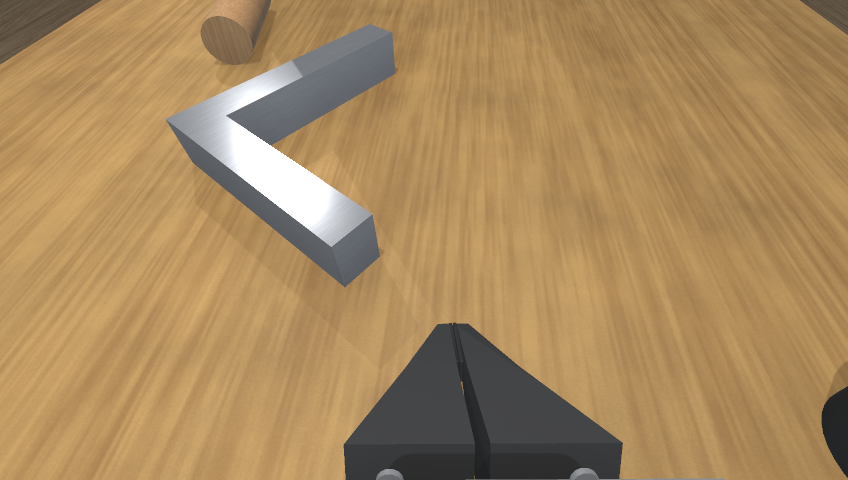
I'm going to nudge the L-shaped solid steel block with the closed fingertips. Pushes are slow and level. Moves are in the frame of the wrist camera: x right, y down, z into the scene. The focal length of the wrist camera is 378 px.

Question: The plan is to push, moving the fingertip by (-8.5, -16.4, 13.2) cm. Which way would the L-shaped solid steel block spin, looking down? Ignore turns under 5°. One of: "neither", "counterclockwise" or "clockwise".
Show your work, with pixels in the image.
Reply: The push goes from (452, 331) to (326, 71).
In the image, it goes mostly up.
The center of mass is at (293, 128).
The push's line passes right of the center of mass.
Pushing up, right of the center of mass, turns it counterclockwise.
Answer: counterclockwise
